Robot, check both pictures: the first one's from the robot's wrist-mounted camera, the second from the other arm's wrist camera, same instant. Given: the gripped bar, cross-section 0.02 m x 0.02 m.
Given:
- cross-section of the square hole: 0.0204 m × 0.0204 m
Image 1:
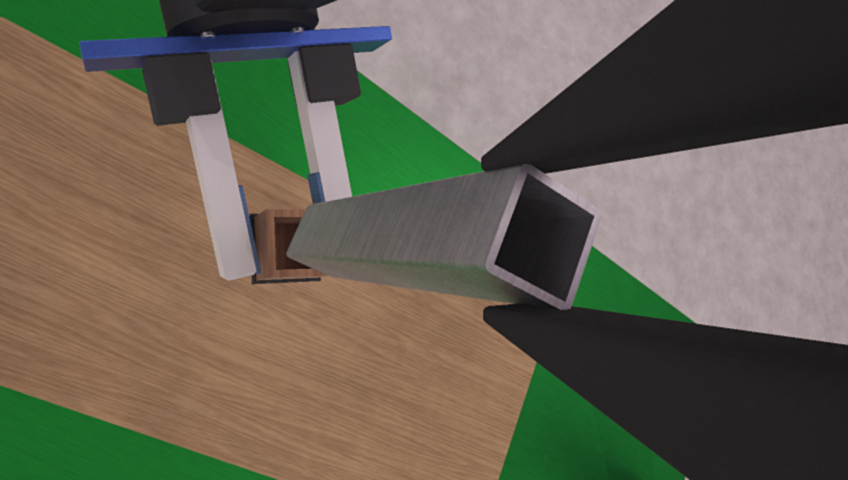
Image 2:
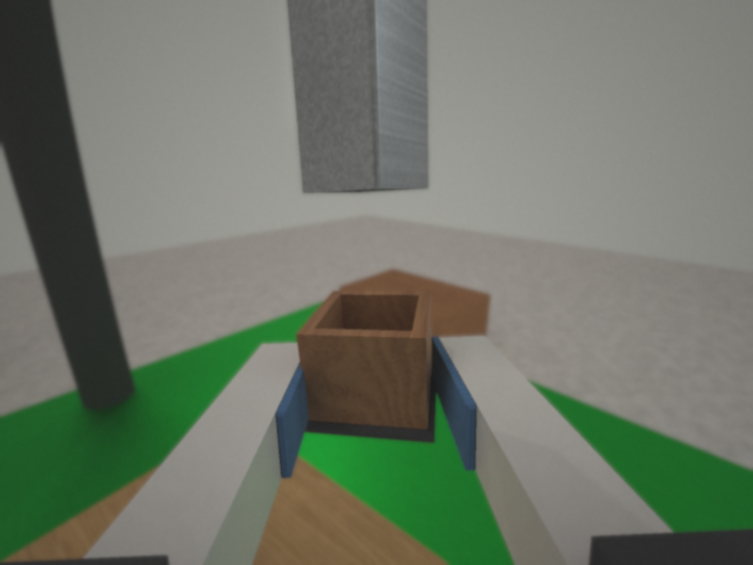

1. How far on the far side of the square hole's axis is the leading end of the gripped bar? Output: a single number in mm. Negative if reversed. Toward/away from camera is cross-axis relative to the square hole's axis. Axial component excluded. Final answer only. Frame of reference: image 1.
-1
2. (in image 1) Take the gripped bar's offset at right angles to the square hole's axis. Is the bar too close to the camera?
Yes.
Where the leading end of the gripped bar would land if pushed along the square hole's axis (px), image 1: [300, 248]
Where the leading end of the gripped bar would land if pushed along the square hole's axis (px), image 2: [374, 306]
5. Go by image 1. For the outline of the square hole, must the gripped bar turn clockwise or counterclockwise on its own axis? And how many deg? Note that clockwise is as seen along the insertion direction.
Counterclockwise, 25.2 deg
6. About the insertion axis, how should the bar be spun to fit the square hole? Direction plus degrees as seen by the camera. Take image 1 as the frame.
CCW 25.2°
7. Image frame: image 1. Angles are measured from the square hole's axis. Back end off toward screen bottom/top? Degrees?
Toward screen bottom, 5.5°
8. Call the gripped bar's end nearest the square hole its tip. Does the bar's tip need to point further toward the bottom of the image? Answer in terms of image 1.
Yes
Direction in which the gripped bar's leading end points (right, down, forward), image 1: [-0.48, 0.01, 0.88]
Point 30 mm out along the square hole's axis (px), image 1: [326, 234]
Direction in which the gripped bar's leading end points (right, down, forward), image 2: [0.04, 0.98, 0.22]
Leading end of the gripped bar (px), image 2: [367, 190]
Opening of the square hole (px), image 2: [371, 310]
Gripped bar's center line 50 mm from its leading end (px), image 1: [381, 240]
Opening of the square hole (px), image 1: [301, 242]
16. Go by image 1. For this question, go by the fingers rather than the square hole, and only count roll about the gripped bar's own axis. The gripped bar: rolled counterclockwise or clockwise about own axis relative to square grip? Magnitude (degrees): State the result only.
Clockwise, 25.2 deg
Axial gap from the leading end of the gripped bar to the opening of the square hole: 27 mm
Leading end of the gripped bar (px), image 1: [322, 241]
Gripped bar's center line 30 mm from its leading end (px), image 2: [360, 31]
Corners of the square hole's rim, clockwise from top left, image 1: [274, 216], [325, 217], [327, 268], [276, 269]
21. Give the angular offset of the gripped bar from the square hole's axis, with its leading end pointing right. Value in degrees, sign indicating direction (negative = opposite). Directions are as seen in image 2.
-1.1
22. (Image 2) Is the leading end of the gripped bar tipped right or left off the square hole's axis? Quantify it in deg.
Left, 1.1 deg
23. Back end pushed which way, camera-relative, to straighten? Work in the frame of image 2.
Toward the camera.
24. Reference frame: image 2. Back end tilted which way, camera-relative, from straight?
Away from the camera.
